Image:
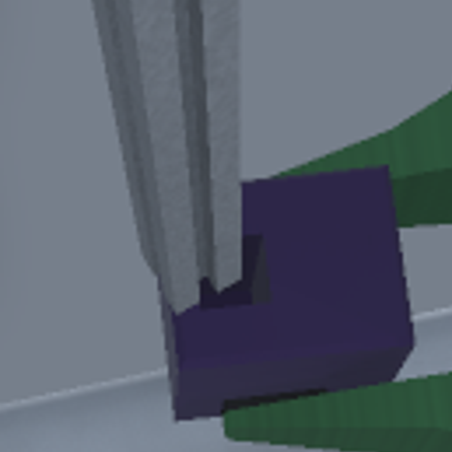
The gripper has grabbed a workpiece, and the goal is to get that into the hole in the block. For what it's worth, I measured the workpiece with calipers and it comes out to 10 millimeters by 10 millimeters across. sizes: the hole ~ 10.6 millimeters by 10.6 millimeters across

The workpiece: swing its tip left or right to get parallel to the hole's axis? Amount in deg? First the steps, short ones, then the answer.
Tip at (191, 266)
50 mm back along its center line: (169, 52)
If it were straight, that would be at (211, 43)
The difference has a component of 40.6 px left
At about 10.47 px/mm, that's 40.6 / 10.47 = 3.9 mm
Its back end leans asin(3.9 / 50) = 4° that way, so its tip points right
Answer: Left, 4°
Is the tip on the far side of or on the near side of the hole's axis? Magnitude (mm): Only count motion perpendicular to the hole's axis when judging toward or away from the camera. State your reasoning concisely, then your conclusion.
Tip at (191, 266), hole at (231, 271)
Gap along the axis ≈ 9.9 mm
Pushed straight in, it lands at (188, 295)
Its miss has a component of 29.1 px to the near side
Scale that way ≈ 6.55 px/mm
Offset = 29.1 / 6.55 = 4.4 mm
Answer: Near side, 4.4 mm
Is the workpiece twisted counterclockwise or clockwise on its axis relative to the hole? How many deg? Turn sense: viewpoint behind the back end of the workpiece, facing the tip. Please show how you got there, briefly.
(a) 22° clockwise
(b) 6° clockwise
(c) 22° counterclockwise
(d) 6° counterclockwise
Across its tip, its midline runs from (158, 284) to (223, 248)
Matched to the hole, that would run from (154, 271) to (227, 261)
So it's rolled about 22° counterclockwise
Answer: c
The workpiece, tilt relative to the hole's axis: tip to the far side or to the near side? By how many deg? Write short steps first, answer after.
If it were straight, the workpiece would be seen about 24° from end-on
It's seen about 23° from end-on
Its back end leans 24 - 23 = 1° to the near side, so its tip points to the far side
Answer: Far side, 1°
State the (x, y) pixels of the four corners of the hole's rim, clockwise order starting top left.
(191, 241), (263, 233), (272, 302), (199, 310)
